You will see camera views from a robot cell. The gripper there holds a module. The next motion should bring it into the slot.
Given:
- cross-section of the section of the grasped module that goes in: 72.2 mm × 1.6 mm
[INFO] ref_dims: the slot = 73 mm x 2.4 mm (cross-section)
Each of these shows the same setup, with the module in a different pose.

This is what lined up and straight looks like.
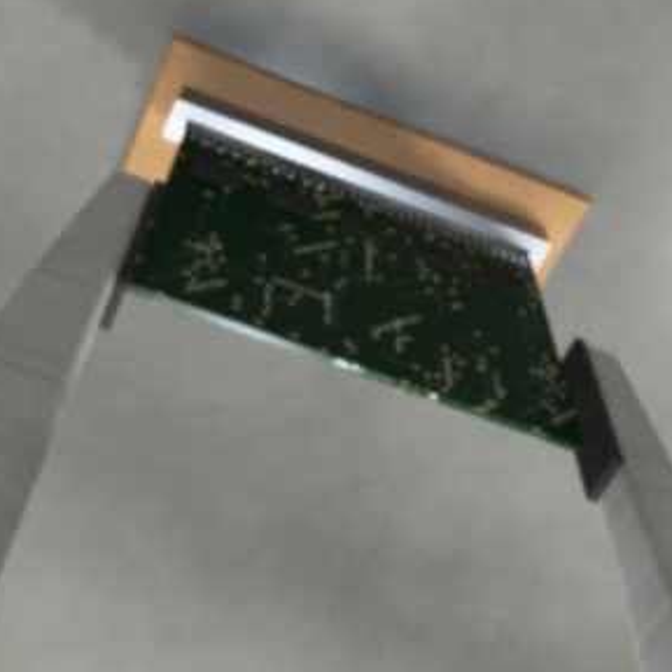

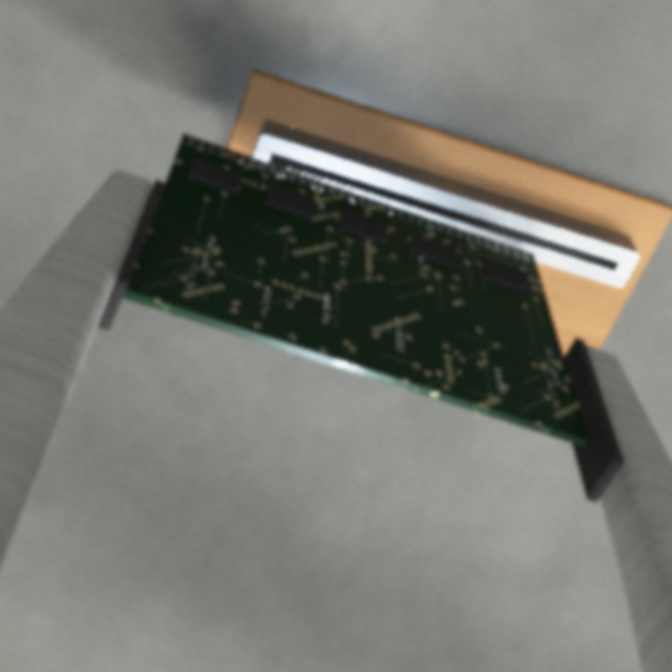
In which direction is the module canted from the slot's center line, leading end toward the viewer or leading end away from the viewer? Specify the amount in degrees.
0°
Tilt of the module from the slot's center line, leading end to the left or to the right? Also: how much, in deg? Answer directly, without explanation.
0°
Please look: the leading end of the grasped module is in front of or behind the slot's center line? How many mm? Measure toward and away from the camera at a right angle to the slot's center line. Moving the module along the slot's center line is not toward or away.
6 mm in front
